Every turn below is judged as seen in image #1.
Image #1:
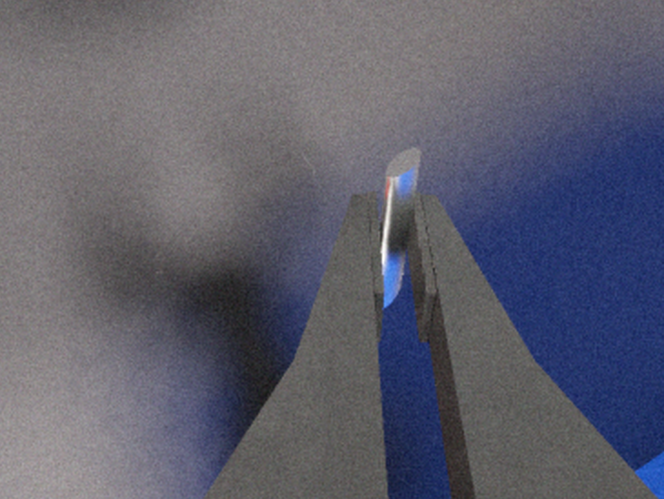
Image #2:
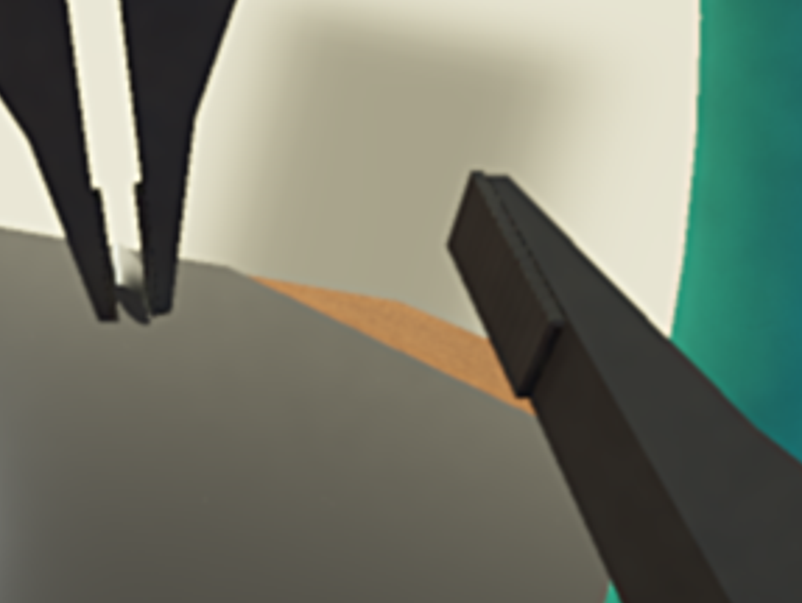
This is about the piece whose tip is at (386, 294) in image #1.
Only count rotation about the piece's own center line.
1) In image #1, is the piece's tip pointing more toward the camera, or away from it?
away
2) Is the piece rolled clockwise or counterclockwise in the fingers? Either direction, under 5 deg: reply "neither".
clockwise
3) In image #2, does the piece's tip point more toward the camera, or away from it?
toward
